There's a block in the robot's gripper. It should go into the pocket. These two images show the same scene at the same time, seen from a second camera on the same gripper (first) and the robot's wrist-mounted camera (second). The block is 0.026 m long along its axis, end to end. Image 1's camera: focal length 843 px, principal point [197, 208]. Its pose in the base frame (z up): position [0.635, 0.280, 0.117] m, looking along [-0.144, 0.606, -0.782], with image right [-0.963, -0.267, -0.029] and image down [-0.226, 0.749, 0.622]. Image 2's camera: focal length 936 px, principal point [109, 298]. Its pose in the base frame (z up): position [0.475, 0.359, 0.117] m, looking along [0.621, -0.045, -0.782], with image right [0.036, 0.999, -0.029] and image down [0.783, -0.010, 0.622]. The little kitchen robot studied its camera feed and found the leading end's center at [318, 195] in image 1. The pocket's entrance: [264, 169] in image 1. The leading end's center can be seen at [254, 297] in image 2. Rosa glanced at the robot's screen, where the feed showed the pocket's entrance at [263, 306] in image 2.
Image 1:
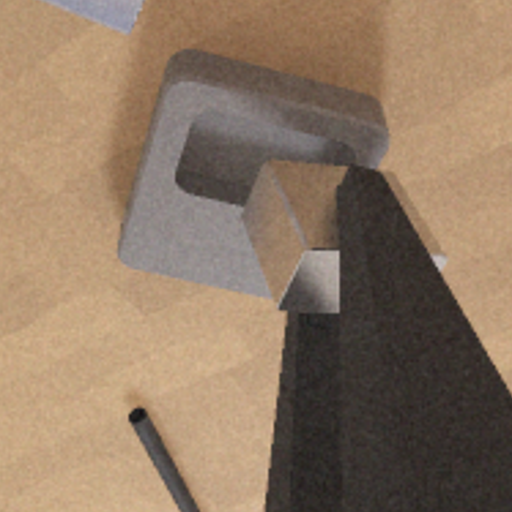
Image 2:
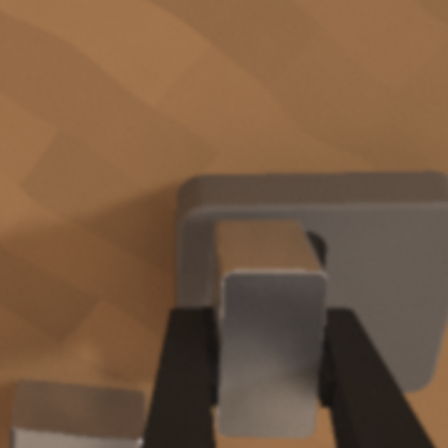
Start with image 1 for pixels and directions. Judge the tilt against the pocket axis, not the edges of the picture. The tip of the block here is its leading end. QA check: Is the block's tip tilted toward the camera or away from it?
The tip is tilted 6° toward the camera.
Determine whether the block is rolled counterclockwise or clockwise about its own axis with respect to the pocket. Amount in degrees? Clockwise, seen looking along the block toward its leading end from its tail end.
Clockwise, 1°
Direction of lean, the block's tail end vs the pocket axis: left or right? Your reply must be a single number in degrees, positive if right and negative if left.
14
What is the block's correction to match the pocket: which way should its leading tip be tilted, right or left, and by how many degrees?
Right, 14 degrees
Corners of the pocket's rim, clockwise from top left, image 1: [196, 105], [363, 147], [324, 226], [169, 189]
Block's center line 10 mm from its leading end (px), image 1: [334, 228]
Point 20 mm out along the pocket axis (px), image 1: [267, 227]
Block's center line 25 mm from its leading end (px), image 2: [269, 356]
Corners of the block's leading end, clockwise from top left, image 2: [212, 219], [304, 219], [293, 369], [207, 368]
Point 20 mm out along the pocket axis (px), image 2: [274, 372]
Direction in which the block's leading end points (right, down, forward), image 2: [0.04, -0.39, 0.92]
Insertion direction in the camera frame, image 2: [0.03, -0.62, 0.78]
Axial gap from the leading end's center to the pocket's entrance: 10.1 mm
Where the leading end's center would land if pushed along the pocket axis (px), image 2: [249, 265]
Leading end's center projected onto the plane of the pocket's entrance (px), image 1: [314, 167]
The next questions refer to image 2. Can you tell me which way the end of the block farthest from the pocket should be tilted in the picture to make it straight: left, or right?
Left
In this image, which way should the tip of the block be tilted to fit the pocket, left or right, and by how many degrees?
Right, 3 degrees
